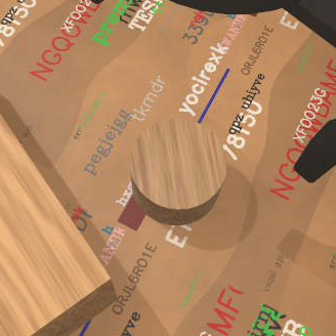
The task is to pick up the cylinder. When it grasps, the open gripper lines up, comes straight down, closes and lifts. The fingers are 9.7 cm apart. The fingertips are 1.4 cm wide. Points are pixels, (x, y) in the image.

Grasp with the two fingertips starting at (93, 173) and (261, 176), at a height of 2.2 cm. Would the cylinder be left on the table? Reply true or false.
false
